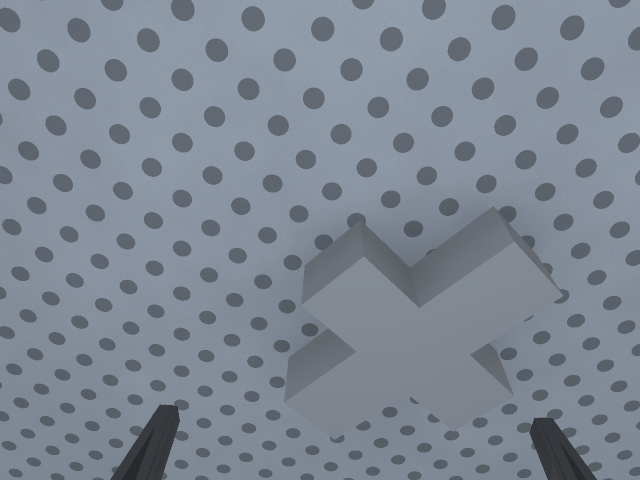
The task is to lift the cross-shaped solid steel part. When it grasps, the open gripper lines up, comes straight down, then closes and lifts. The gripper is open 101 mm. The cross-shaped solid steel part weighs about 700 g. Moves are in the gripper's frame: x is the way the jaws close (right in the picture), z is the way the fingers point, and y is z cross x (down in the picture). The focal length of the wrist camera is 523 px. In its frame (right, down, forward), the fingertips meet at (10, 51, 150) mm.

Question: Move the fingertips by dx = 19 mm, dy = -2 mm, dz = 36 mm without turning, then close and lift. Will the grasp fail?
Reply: No.
